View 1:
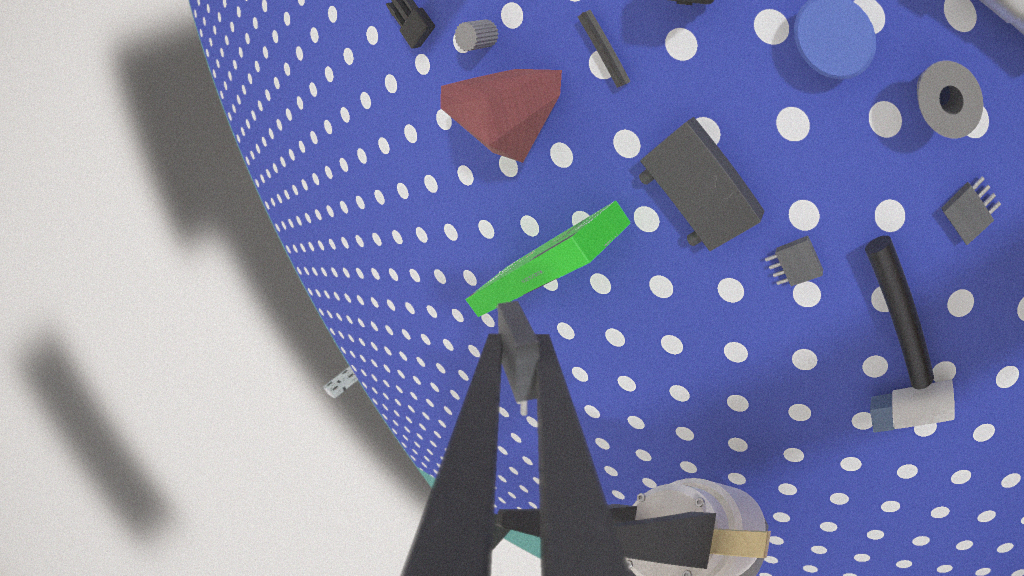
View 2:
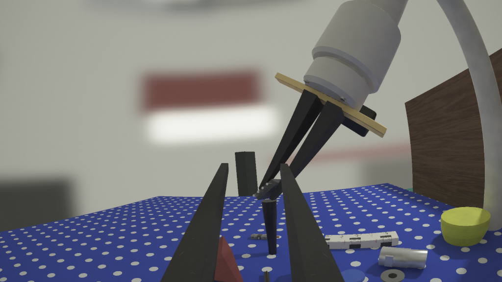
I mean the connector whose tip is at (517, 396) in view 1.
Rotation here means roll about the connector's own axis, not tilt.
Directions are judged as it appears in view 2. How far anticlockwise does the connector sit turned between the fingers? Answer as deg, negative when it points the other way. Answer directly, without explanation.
-15

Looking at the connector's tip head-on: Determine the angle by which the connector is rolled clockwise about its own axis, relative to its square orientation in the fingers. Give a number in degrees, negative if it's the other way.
+15
